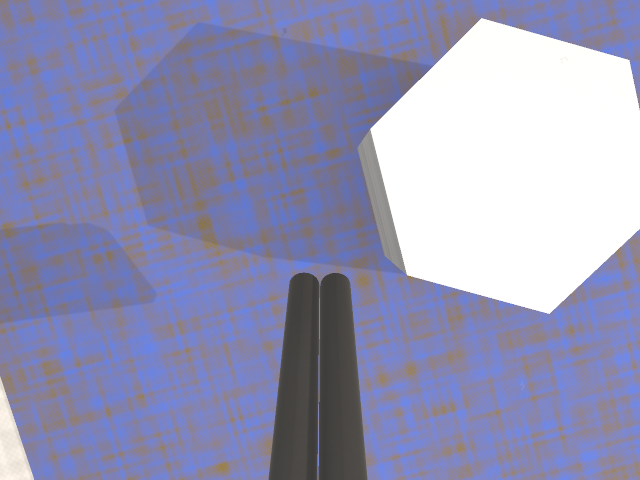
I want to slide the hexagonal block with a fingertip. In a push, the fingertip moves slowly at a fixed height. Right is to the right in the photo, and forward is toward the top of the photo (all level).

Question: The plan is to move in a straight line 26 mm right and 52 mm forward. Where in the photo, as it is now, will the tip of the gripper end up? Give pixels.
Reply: [437, 82]

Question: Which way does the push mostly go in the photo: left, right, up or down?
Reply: up

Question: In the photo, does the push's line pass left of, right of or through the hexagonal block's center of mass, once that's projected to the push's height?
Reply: Left of it

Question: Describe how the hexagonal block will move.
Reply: It slides, and turns clockwise by about 25° (seen from above).

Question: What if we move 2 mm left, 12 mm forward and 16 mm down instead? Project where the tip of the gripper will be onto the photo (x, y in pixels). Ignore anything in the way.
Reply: [310, 253]

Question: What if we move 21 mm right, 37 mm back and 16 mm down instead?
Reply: [397, 431]
